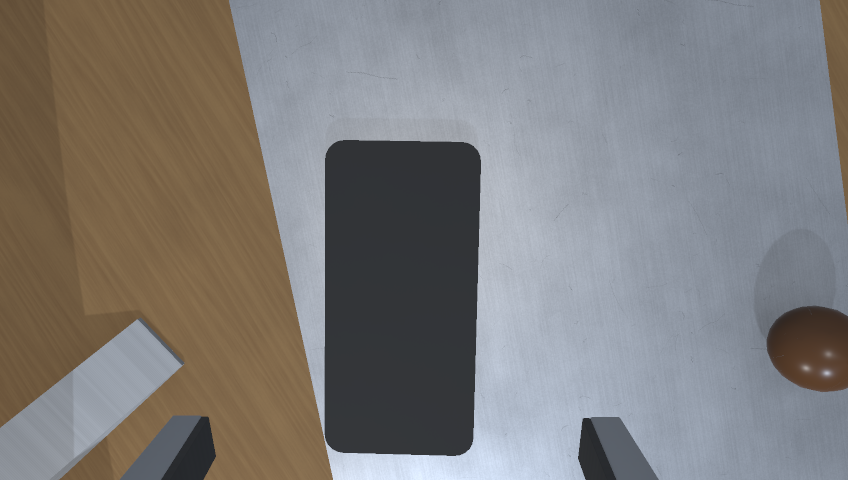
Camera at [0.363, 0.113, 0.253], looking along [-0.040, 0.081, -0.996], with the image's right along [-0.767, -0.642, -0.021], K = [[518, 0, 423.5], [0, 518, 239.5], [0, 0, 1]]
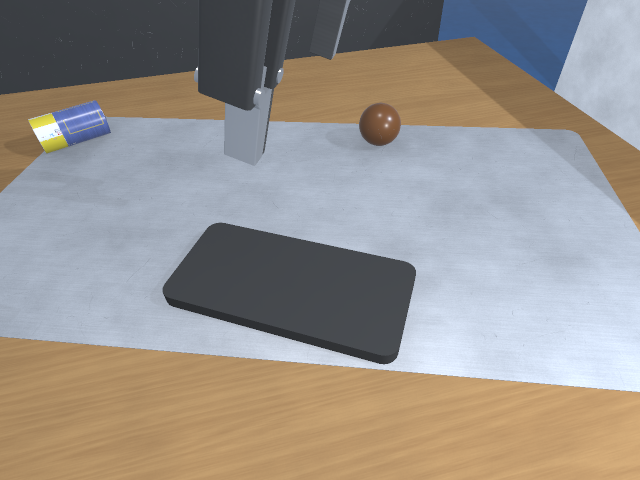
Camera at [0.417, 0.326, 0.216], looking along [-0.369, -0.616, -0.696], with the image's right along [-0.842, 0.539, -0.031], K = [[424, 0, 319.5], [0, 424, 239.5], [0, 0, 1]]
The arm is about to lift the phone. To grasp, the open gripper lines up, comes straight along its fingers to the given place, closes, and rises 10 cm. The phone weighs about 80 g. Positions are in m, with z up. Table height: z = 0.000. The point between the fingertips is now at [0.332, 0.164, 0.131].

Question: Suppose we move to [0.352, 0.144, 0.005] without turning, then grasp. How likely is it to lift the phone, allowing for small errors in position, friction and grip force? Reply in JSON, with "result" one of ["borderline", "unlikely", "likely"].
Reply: {"result": "likely"}

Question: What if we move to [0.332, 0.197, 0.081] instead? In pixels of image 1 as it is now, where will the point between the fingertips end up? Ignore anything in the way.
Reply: [347, 437]

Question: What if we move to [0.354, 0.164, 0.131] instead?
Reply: [325, 380]

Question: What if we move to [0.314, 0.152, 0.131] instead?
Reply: [483, 443]
